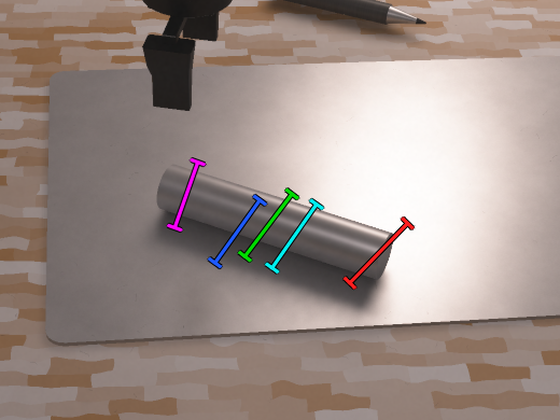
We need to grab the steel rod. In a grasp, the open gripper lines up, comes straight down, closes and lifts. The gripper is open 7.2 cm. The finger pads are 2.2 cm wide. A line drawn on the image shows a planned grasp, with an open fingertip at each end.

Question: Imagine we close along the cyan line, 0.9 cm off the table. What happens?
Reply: It's held firmly, and lifts cleanly.
